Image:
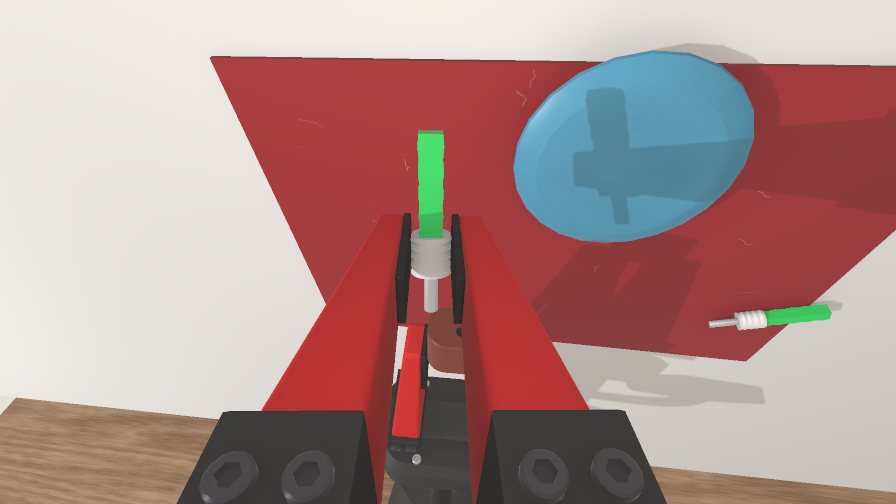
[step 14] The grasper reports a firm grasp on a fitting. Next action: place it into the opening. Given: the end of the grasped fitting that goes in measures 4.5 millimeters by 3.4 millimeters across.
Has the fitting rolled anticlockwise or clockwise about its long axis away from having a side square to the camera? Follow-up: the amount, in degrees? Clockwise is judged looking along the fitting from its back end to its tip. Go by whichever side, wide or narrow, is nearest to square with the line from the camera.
Anticlockwise, 0.6 deg
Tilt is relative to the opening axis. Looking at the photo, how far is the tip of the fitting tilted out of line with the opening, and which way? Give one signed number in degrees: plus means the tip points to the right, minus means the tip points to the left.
2.9°
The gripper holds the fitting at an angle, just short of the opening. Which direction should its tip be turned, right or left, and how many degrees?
Left, 2.9 degrees
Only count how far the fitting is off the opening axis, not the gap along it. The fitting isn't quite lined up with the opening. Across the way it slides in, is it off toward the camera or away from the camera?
toward
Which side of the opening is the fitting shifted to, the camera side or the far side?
The camera side, 1 mm.
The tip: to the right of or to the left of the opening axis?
Left
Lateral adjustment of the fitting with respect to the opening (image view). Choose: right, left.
Right
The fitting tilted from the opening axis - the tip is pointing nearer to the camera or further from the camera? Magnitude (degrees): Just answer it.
Nearer, 21.6 deg
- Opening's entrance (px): [463, 331]
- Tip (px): [431, 309]
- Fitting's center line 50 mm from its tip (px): [430, 158]
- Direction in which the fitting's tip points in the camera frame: [-0.02, 0.89, 0.45]
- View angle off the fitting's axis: 54.5 deg
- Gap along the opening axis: 15 mm
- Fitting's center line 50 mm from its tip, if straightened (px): [433, 192]
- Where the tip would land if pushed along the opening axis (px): [430, 331]
